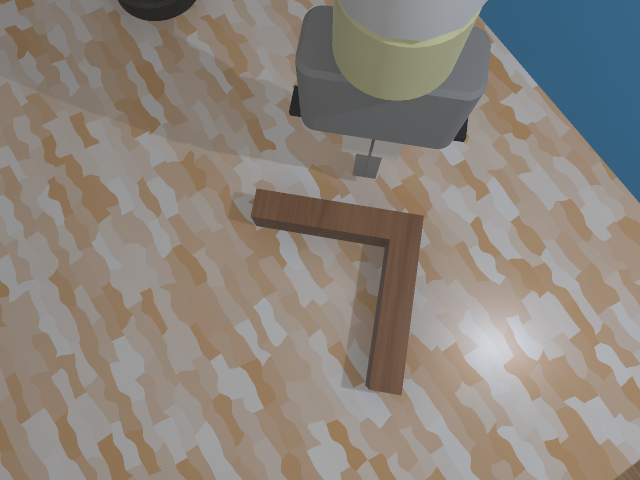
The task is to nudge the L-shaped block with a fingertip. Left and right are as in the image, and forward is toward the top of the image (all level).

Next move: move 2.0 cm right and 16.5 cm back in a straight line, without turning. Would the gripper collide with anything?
Yes.
